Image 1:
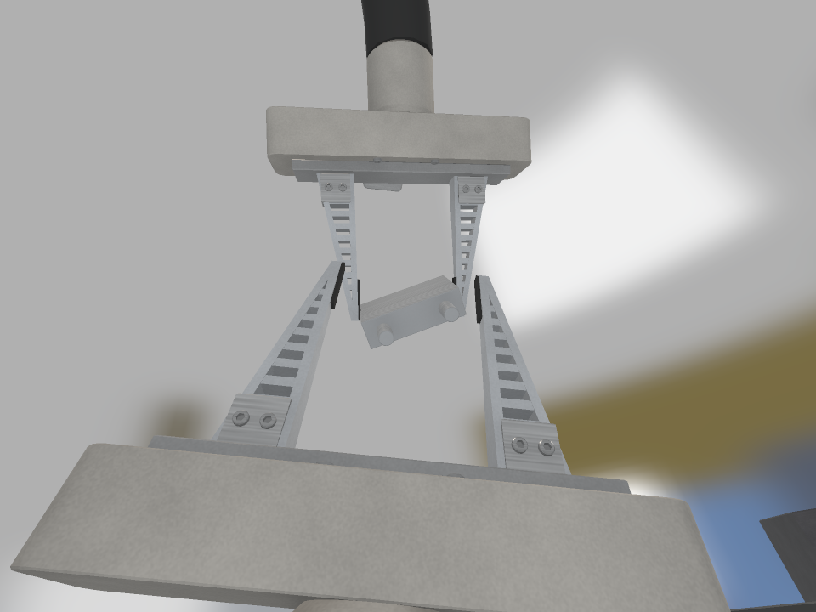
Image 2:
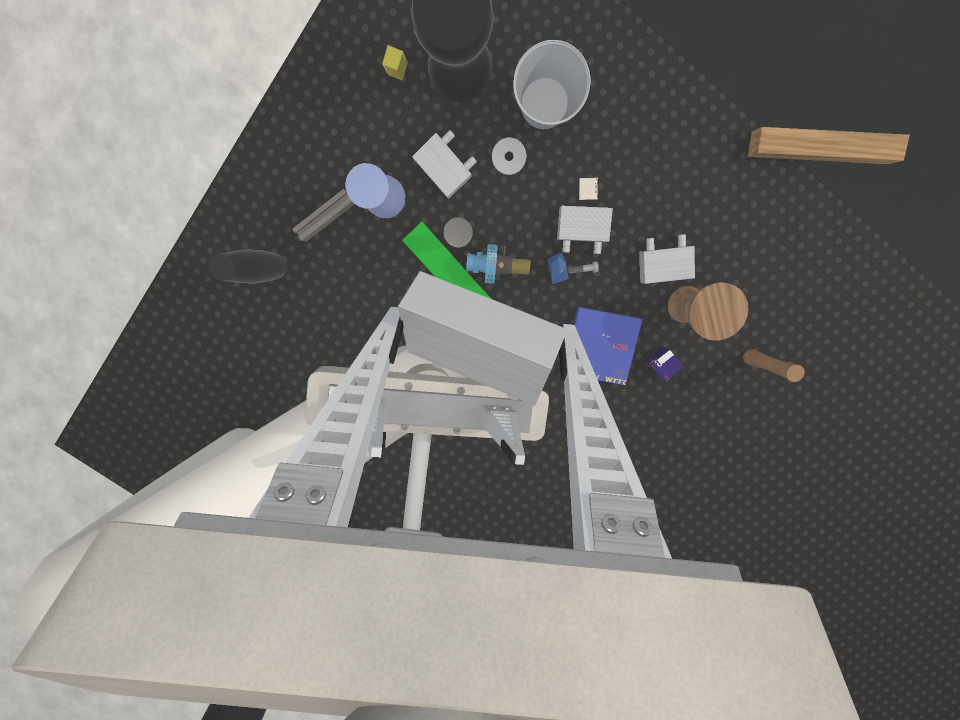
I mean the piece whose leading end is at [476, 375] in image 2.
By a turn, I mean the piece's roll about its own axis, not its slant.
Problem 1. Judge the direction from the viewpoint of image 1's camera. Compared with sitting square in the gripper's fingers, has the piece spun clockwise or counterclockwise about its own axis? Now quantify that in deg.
19° counterclockwise
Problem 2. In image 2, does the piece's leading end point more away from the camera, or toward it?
away
